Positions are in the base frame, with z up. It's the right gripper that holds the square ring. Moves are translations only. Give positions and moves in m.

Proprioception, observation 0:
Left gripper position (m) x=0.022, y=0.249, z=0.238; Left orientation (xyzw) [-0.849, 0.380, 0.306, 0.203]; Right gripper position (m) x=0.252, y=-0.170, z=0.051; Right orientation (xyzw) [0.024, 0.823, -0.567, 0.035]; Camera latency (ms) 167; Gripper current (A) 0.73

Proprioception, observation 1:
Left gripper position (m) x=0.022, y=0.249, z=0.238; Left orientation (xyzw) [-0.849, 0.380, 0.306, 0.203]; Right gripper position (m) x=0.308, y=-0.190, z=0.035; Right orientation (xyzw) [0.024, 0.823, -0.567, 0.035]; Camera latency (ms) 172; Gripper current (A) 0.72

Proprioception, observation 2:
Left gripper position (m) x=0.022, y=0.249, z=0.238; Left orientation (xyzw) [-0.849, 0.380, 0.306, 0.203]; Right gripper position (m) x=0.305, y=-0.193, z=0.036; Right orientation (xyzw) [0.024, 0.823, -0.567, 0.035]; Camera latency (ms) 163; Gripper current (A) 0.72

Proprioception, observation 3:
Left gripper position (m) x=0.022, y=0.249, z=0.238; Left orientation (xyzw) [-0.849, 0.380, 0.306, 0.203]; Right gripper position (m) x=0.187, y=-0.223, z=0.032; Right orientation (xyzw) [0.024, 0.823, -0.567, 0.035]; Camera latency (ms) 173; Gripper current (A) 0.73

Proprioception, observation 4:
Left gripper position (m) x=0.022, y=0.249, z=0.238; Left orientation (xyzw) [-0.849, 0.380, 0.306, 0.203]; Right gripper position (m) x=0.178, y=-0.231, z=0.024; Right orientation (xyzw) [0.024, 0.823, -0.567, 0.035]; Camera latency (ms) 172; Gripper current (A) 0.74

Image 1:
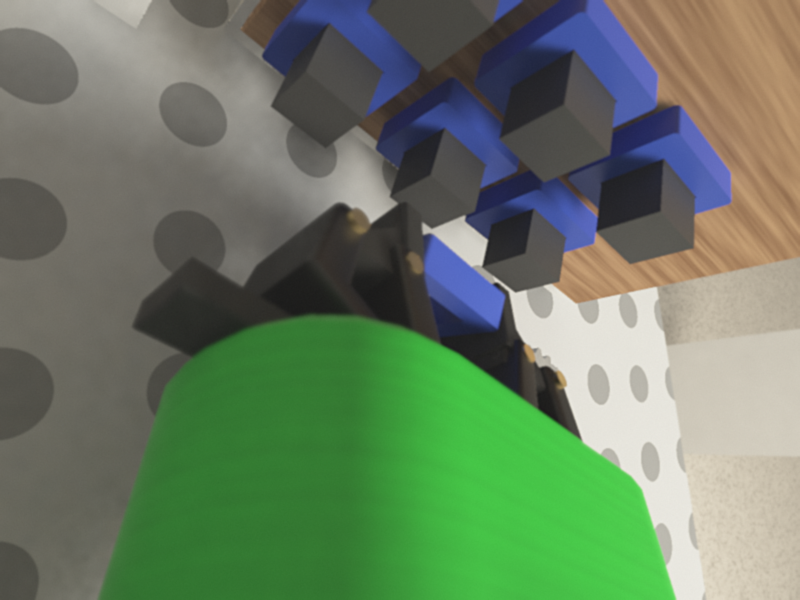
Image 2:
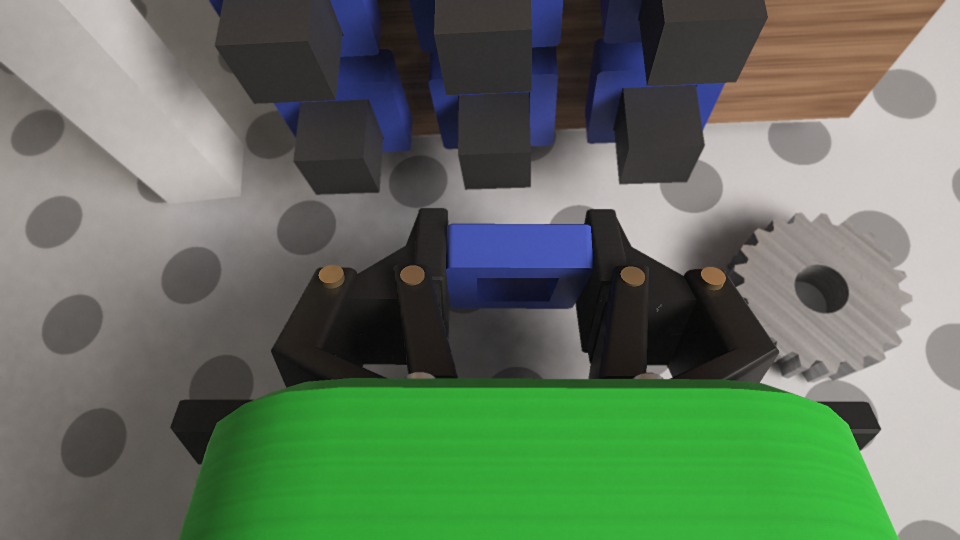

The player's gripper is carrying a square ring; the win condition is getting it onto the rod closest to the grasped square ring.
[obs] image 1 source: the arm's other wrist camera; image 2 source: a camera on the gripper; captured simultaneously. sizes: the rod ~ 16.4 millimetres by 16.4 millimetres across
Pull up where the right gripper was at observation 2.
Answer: x=0.305, y=-0.193, z=0.036
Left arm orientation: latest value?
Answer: [-0.849, 0.380, 0.306, 0.203]
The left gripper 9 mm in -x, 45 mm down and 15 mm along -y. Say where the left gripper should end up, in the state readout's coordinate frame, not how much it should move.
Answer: x=0.013, y=0.234, z=0.193
